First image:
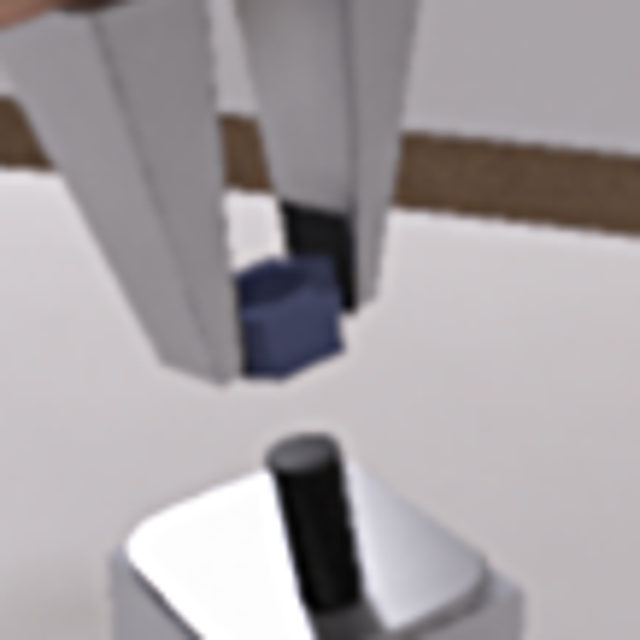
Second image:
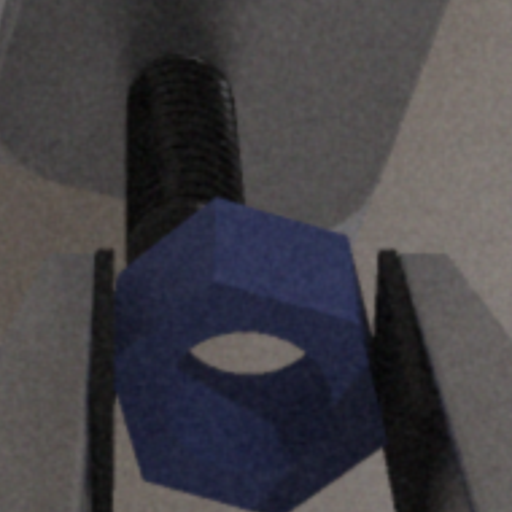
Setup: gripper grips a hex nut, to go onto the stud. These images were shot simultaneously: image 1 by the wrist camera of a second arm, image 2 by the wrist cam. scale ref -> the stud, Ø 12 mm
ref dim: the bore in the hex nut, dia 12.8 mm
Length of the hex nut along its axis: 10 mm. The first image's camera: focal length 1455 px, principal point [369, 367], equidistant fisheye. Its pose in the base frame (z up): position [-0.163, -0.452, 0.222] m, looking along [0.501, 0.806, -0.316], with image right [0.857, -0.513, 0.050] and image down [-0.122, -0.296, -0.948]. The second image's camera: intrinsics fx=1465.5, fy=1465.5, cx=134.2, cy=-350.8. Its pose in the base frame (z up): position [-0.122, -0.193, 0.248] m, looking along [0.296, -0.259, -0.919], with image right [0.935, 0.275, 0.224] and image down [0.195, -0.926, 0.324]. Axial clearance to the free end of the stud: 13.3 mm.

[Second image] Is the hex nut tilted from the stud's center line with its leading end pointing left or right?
Right
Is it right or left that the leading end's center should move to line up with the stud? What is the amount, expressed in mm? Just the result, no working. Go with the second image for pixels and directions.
Left, 4.7 mm
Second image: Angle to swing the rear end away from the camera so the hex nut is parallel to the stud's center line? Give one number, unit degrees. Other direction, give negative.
0
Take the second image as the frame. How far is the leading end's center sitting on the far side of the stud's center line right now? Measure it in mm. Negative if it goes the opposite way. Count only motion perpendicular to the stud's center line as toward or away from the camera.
-5.2
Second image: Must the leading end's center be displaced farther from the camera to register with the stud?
Yes
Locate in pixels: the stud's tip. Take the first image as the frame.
[302, 449]
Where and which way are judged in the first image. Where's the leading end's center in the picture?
[281, 349]
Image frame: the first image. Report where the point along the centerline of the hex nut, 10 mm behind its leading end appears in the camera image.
[265, 287]
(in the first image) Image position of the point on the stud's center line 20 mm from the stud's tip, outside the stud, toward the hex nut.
[278, 325]
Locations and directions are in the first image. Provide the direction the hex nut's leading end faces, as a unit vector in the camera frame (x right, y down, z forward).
[0.19, 0.87, 0.46]
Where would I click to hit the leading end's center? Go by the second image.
[246, 309]
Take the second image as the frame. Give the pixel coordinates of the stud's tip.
[188, 258]
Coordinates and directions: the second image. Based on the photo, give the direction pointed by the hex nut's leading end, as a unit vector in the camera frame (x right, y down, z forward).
[0.06, -0.27, 0.96]
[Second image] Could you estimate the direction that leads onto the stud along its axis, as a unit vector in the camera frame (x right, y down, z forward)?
[0.00, -0.27, 0.96]
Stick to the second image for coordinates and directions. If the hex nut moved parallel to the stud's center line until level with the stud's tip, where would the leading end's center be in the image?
[235, 206]
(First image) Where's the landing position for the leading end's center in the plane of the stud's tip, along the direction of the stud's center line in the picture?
[296, 428]
